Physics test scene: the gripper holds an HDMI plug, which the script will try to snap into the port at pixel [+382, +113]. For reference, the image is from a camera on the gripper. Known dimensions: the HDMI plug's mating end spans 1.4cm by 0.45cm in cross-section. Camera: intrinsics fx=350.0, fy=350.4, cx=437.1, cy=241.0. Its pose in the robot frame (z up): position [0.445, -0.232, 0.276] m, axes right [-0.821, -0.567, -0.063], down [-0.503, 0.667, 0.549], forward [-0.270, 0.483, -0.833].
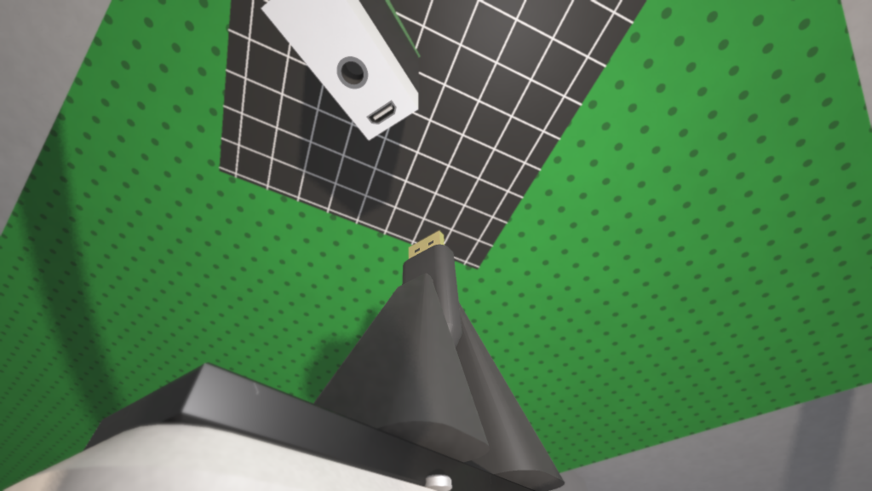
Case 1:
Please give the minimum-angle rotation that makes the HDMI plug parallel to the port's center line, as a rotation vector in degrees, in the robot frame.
[0, 0, 0]

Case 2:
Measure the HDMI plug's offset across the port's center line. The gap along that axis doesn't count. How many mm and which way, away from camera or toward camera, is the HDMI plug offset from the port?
10.6 mm away from the camera.

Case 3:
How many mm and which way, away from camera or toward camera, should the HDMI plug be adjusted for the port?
10.6 mm toward the camera.

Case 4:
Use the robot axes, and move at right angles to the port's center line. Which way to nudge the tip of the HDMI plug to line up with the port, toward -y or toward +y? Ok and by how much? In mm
+y, 1.2 mm

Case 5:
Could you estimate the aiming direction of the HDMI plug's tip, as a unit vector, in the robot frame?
[0.19, -0.08, -0.98]

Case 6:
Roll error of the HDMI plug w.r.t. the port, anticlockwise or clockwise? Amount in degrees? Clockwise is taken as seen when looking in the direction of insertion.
Anticlockwise, 3.9°

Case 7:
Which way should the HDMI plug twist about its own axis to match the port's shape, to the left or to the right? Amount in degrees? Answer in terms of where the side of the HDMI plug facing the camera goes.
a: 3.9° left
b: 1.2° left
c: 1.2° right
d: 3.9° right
d

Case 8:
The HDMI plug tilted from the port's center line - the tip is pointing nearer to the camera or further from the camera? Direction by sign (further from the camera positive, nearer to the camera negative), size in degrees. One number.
0.0
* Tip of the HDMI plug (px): [427, 242]
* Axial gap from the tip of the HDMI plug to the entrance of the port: 83.3 mm
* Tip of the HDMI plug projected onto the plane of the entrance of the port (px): [423, 136]
